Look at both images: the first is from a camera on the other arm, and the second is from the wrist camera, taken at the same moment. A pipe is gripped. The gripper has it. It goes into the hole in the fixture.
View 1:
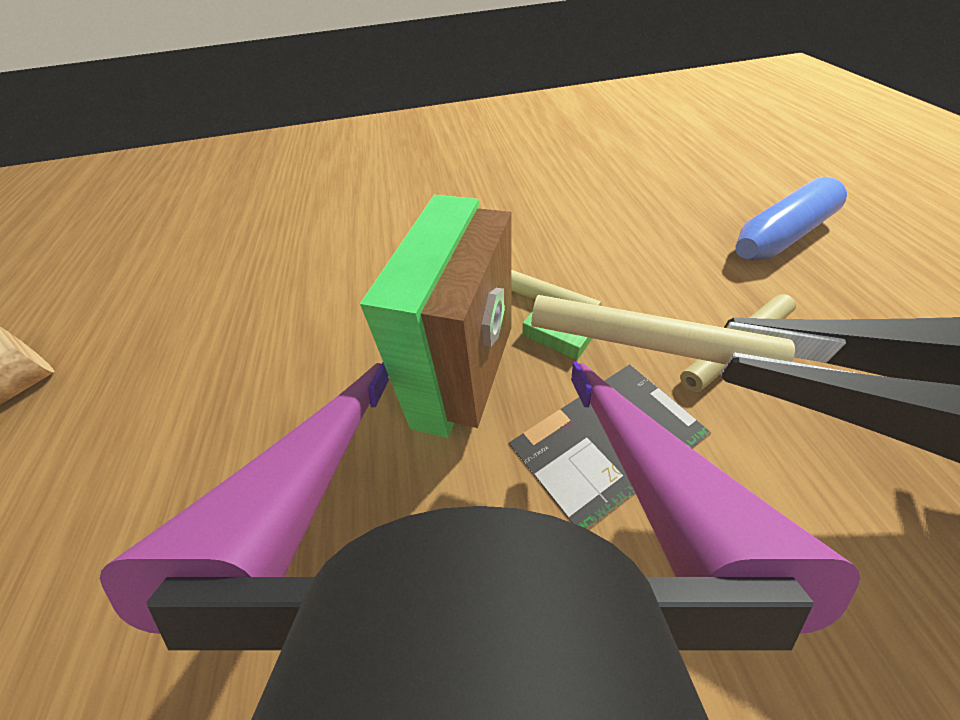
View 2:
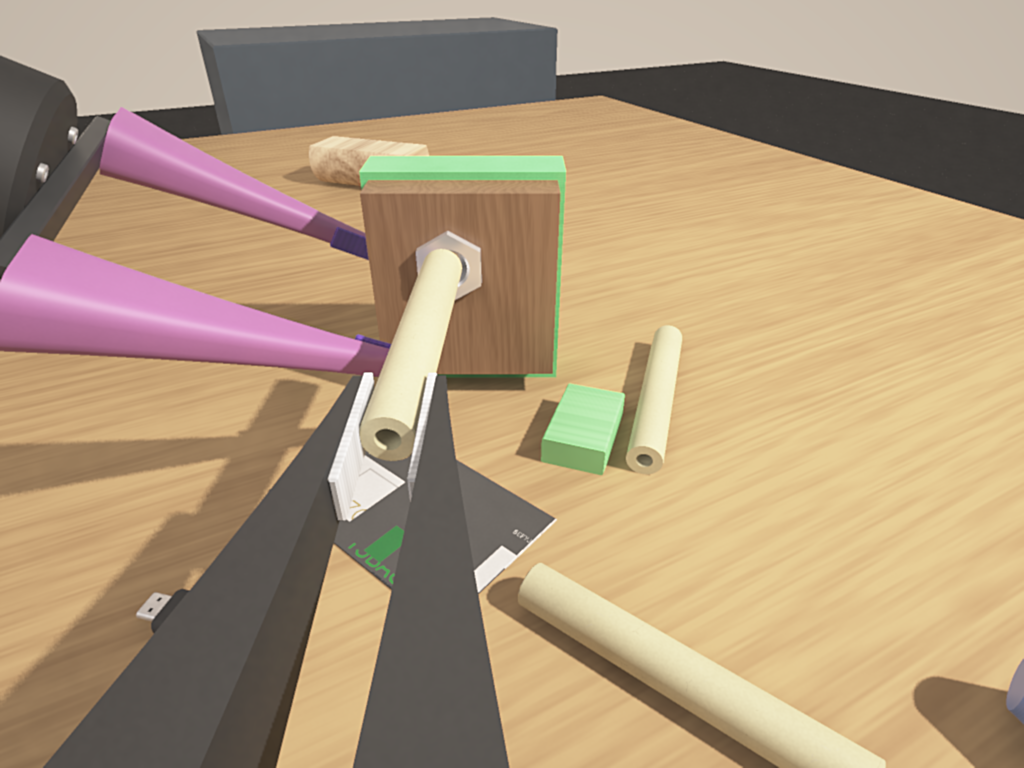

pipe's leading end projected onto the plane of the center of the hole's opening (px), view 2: [446, 248]
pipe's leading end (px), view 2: [442, 267]
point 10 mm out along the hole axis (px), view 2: [446, 281]
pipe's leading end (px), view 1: [535, 310]

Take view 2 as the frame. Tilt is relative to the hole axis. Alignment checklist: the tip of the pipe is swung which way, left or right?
right

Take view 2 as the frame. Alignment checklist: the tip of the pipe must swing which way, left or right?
left
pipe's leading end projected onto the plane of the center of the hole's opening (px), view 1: [496, 304]
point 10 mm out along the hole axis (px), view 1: [519, 321]

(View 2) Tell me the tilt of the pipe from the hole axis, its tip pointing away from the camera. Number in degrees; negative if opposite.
-1
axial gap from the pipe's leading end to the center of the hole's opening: 16.4 mm
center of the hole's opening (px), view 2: [448, 269]
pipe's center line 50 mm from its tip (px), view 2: [418, 343]
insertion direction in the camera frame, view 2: [0.00, -0.56, 0.83]

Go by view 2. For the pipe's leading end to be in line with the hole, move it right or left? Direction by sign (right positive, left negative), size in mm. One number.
2.4

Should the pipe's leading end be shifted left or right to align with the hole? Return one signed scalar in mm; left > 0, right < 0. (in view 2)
-2.4

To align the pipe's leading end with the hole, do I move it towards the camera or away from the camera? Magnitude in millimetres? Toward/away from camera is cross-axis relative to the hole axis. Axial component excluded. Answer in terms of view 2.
away, 7.7 mm

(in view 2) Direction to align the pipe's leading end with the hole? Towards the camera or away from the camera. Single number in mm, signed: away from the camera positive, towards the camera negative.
7.7
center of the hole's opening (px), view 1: [497, 317]
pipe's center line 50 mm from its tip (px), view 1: [663, 334]
